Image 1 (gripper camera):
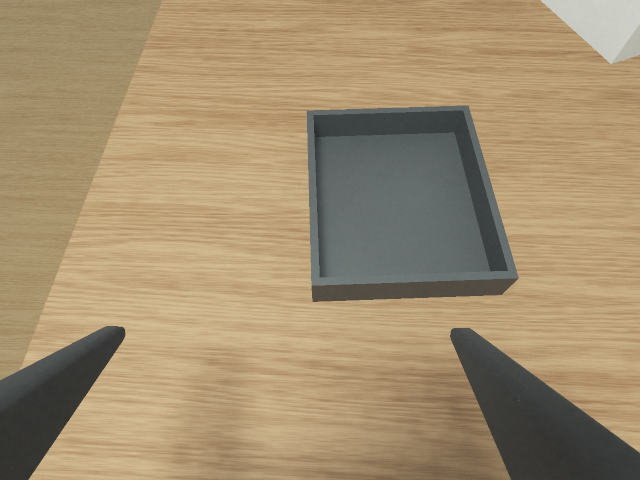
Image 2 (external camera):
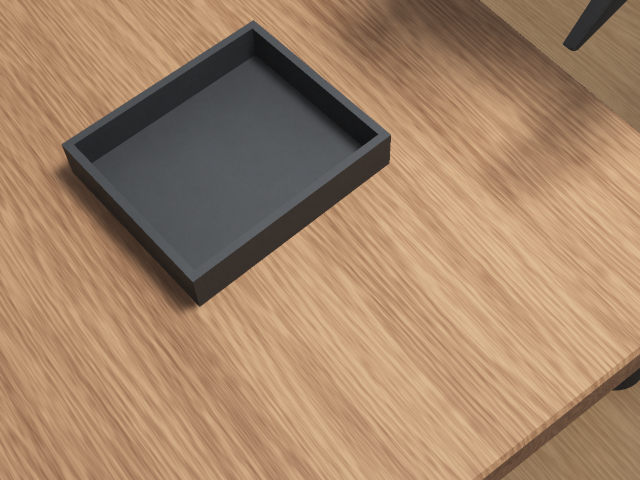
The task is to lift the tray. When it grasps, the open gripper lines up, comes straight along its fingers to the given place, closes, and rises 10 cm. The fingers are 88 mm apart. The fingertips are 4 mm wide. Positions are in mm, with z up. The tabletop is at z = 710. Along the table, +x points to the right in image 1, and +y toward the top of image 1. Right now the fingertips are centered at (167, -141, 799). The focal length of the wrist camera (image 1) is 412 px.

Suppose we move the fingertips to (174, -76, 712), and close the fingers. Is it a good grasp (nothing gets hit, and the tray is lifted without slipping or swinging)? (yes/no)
no
